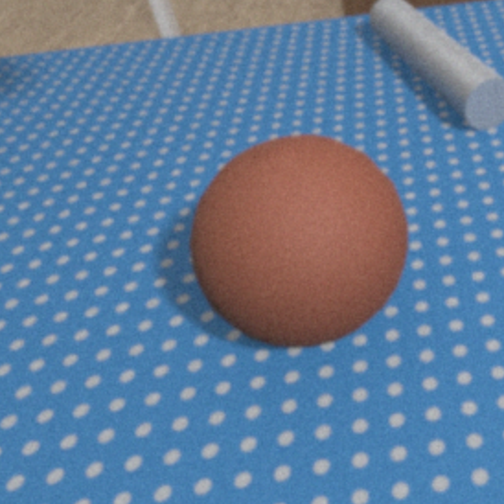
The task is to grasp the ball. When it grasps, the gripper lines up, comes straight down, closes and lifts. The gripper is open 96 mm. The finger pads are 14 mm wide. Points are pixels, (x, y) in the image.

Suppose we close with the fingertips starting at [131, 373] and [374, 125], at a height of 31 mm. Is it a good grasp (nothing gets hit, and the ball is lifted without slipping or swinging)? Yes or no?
Yes
